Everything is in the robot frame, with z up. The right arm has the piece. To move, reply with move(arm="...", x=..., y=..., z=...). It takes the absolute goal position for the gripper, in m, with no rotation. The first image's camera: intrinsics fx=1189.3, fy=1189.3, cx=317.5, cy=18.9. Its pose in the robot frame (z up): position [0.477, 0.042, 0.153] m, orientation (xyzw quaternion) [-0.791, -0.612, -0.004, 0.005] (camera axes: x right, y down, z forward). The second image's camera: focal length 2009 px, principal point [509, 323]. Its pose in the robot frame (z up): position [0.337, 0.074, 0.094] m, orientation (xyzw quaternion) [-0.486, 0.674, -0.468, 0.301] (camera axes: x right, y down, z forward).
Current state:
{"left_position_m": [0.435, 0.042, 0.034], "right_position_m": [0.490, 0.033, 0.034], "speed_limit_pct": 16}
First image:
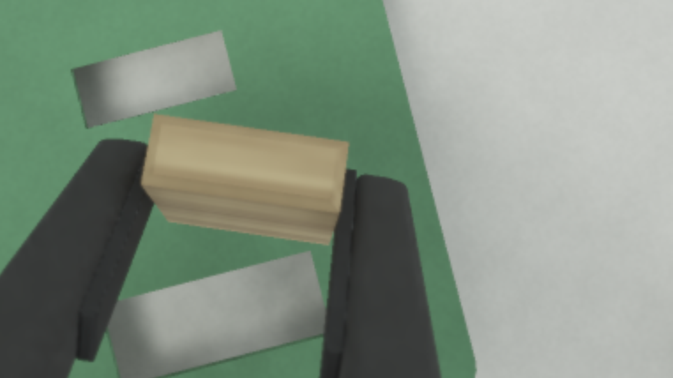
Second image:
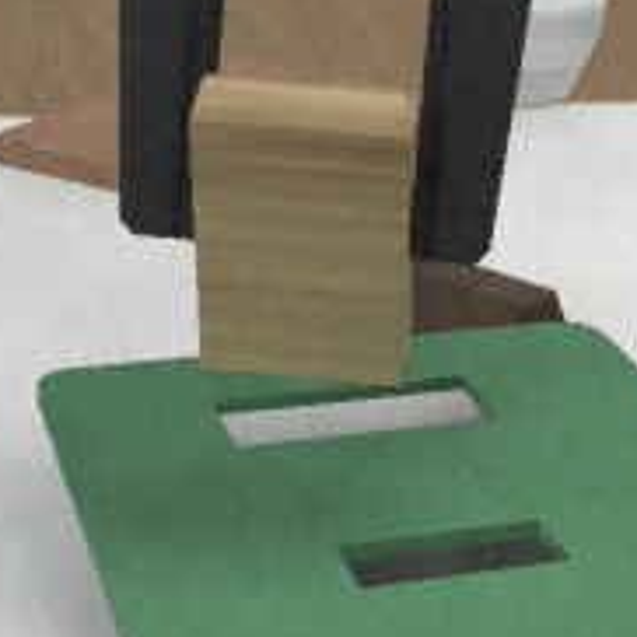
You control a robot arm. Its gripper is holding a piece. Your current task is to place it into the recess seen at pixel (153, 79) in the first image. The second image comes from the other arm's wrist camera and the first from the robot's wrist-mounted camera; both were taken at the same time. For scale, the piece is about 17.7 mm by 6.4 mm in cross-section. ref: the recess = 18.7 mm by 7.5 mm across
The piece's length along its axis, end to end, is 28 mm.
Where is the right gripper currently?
[0.490, 0.033, 0.034]
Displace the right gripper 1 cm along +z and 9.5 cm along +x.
move(arm="right", x=0.585, y=0.033, z=0.044)
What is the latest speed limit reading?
16%
